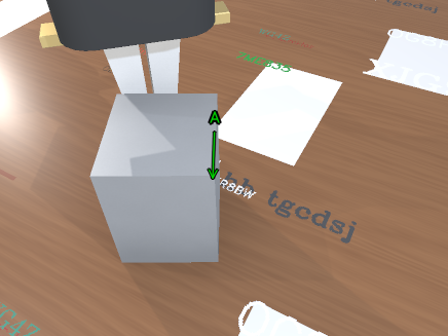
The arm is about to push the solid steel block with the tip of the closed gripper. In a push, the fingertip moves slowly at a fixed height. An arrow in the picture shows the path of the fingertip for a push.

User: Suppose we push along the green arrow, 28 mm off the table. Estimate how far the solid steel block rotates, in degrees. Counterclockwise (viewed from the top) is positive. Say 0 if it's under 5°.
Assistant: -29
